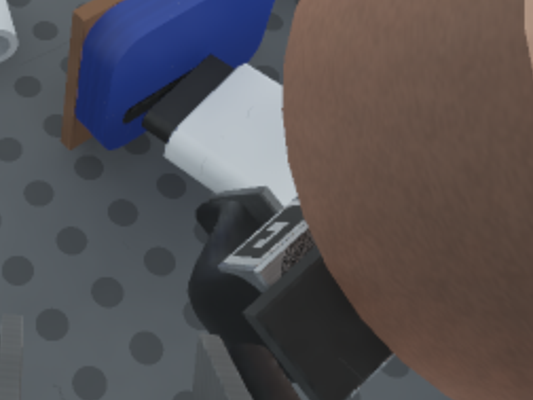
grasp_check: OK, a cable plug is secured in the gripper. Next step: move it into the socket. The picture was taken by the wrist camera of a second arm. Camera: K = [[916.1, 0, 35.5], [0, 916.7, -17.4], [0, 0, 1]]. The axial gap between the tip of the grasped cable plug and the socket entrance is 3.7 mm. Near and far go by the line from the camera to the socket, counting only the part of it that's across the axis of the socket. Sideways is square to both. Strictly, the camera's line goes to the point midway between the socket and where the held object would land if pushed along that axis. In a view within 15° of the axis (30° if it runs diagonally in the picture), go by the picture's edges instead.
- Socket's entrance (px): x=170, y=89
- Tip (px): x=177, y=88
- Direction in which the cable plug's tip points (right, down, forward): [-0.76, -0.50, 0.42]
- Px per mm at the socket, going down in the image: 3.8
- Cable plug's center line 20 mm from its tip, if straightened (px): x=233, y=142
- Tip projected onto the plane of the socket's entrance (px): x=167, y=79

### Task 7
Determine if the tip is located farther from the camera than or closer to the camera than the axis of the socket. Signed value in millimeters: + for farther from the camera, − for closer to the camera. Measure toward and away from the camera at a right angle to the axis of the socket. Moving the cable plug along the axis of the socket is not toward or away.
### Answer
-6.1

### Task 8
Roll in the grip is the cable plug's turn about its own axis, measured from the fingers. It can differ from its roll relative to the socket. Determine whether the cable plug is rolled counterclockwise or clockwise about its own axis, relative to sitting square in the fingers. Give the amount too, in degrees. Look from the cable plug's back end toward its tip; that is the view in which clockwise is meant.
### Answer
24° clockwise

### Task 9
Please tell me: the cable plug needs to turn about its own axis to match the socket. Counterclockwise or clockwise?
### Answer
Counterclockwise

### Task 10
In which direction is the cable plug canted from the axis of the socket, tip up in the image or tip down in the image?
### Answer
Down

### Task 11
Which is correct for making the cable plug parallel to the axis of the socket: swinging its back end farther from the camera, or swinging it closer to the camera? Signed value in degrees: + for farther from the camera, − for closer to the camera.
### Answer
-8

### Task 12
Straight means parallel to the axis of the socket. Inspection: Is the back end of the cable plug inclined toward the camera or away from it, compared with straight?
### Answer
The back end is inclined 8° away from the camera.
